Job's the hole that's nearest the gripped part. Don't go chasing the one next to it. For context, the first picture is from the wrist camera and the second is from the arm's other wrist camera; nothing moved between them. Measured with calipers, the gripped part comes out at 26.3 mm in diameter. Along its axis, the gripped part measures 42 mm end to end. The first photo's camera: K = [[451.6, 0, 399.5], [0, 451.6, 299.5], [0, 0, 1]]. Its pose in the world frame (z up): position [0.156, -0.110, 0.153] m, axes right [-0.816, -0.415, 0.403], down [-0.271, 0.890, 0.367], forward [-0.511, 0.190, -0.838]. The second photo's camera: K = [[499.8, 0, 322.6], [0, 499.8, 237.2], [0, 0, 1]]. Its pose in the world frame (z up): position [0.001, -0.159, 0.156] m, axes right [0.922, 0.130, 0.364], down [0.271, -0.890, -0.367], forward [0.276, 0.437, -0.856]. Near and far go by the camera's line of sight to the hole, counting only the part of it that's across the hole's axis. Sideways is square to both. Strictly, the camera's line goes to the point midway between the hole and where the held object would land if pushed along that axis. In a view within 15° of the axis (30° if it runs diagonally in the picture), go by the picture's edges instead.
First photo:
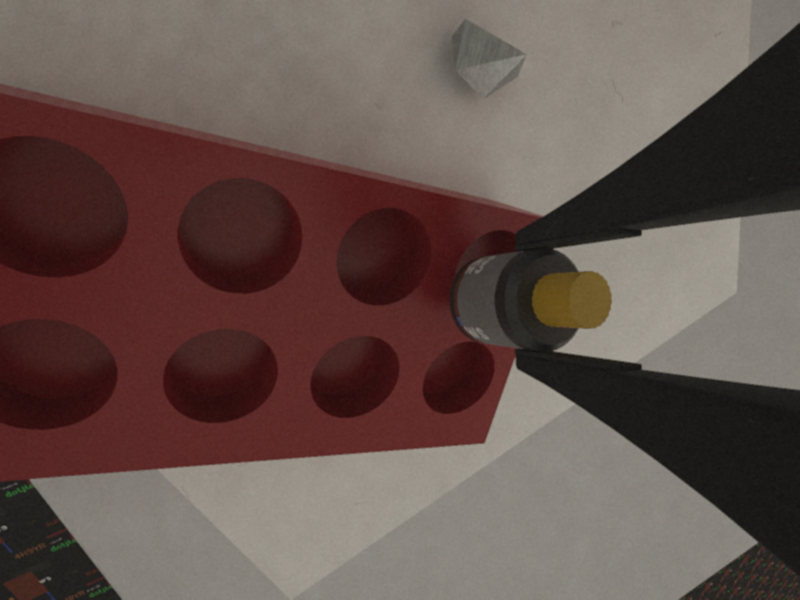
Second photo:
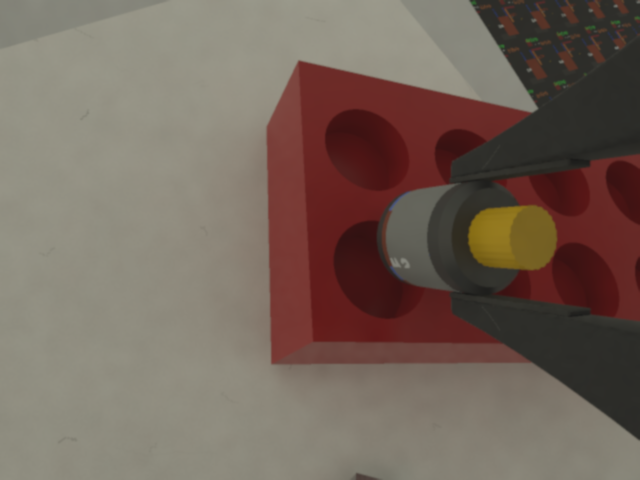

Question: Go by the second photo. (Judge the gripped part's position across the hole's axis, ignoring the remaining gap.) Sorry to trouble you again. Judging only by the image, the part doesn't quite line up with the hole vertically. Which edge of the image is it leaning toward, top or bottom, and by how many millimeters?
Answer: Top, 2 mm

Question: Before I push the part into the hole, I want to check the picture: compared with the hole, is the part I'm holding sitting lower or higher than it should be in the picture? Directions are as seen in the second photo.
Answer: higher

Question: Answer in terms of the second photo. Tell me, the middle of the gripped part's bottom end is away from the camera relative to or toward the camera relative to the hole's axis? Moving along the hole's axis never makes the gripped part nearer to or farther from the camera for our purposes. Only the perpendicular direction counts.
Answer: away

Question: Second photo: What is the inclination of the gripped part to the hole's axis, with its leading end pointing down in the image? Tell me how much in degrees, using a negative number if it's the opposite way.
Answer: -19

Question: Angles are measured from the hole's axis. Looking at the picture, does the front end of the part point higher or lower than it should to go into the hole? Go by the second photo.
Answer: higher
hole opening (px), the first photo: (493, 273)
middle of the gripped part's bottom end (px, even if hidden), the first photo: (482, 300)
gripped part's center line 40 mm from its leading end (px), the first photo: (583, 300)
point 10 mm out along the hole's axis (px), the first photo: (511, 284)
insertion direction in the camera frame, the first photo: [-0.40, -0.37, 0.84]
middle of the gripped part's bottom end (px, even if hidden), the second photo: (414, 237)
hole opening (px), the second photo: (381, 267)
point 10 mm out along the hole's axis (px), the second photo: (398, 256)
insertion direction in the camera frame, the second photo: [-0.36, 0.37, 0.86]
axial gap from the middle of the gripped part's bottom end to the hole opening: 8 mm
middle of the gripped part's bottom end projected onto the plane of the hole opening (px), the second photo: (400, 247)
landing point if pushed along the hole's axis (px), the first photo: (469, 291)
